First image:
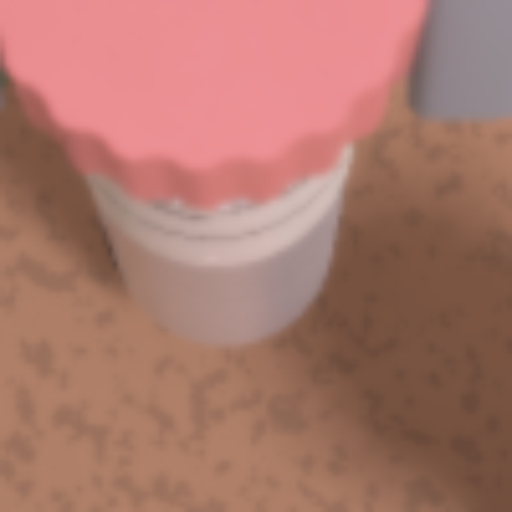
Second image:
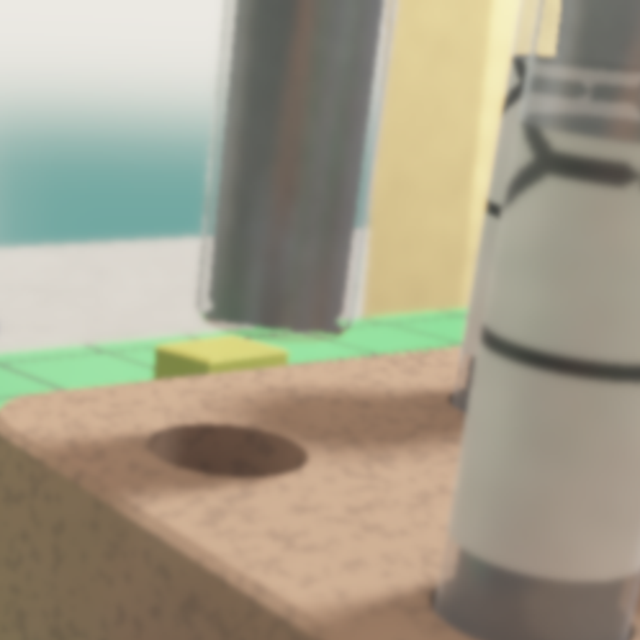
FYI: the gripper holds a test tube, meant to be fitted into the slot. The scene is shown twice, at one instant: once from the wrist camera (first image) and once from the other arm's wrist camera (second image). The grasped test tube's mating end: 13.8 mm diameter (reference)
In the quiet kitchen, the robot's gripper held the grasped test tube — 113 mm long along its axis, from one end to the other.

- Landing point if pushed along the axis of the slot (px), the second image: (258, 452)
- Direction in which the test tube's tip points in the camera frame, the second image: [-0.08, 0.90, 0.43]
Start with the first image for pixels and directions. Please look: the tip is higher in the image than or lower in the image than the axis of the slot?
Lower
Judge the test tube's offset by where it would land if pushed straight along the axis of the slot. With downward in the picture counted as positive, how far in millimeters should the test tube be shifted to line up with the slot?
-2.7 mm
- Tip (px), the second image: (273, 323)
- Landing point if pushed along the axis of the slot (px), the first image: (223, 256)
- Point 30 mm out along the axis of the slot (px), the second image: (264, 102)
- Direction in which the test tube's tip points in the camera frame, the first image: [0.01, 0.03, 1.00]
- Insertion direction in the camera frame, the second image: [-0.09, 0.90, 0.42]
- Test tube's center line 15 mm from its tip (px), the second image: (293, 145)
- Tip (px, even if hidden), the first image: (223, 238)
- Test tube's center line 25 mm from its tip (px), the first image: (220, 196)
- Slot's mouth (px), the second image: (227, 449)
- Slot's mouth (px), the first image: (212, 215)
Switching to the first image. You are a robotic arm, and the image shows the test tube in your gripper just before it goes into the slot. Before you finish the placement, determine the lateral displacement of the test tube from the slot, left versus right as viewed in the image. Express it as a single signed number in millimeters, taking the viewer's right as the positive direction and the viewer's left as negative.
+0.7 mm
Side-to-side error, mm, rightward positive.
0.7 mm
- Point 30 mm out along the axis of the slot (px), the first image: (211, 162)
